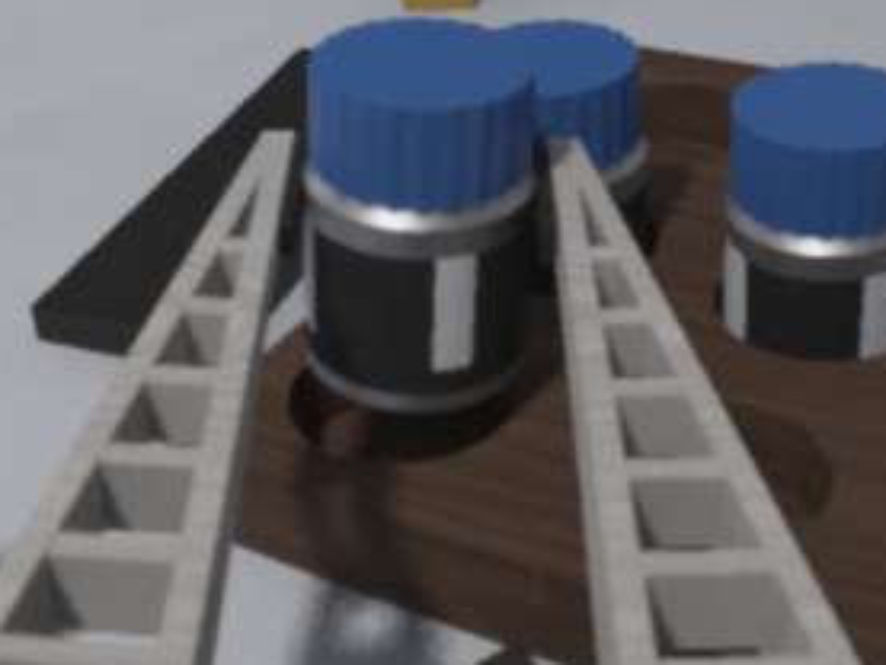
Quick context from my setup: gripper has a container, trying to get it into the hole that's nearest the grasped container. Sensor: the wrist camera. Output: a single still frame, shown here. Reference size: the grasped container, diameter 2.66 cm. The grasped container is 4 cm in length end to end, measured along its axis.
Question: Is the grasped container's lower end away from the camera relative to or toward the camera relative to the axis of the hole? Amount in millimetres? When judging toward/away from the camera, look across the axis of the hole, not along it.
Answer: 0.9 mm toward
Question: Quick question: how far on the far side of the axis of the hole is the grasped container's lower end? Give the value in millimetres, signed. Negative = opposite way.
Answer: -0.9
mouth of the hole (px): (404, 391)
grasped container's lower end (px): (415, 359)
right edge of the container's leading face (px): (507, 357)
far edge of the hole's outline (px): (398, 327)
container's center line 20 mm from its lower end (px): (418, 218)
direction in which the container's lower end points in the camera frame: [-0.02, 0.94, 0.34]
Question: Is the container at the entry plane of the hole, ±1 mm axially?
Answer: no
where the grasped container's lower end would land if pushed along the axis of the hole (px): (418, 394)
